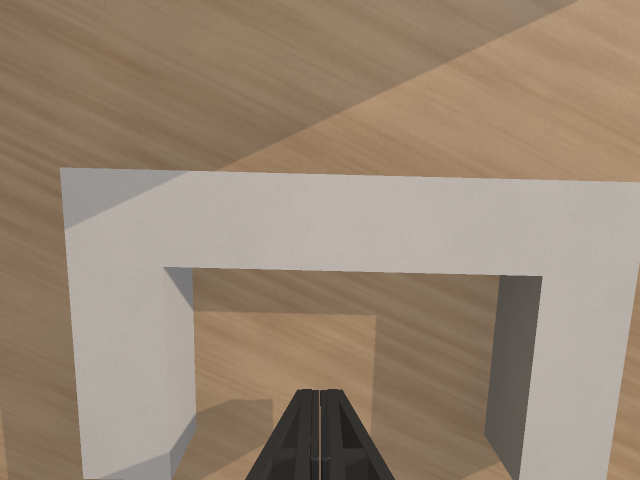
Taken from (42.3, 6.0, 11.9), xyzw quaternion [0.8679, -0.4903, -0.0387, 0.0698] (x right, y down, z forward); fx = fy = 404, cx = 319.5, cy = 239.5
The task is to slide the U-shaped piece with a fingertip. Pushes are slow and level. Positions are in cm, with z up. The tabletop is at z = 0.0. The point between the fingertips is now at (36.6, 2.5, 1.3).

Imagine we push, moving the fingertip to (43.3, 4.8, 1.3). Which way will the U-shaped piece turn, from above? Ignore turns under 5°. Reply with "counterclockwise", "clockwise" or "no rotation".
no rotation

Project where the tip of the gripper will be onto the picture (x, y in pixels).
(378, 163)
